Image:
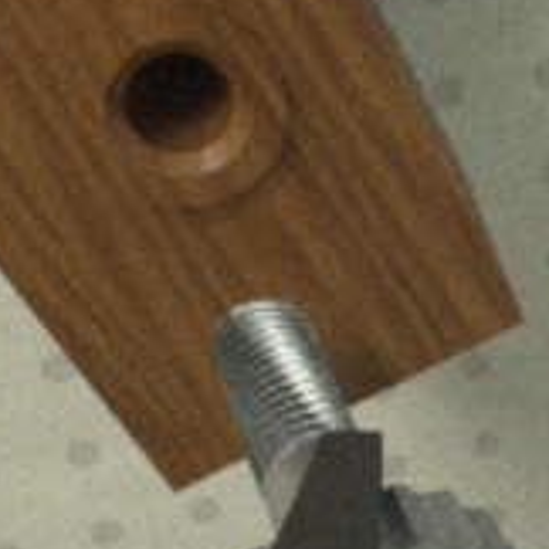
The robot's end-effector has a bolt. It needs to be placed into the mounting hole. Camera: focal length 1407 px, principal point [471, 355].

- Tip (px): [261, 339]
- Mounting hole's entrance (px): [179, 110]
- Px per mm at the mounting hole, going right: 9.1
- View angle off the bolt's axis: 34°
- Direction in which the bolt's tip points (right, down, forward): [-0.32, -0.53, 0.78]
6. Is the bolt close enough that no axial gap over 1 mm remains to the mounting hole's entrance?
No
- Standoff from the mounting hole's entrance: 9 mm
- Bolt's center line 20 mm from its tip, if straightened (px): [272, 438]
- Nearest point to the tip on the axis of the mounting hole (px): [180, 144]
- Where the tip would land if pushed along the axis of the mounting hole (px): [257, 299]
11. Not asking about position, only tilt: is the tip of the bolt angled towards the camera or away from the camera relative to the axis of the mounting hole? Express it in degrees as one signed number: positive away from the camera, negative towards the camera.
-1
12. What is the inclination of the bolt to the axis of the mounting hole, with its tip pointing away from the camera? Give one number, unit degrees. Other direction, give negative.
-1
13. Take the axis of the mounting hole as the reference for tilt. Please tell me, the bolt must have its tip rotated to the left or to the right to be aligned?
To the right.
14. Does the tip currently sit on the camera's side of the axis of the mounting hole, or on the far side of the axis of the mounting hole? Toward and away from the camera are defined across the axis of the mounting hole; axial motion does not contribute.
Far side
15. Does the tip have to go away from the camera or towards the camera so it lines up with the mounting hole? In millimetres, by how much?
Towards, 25 mm
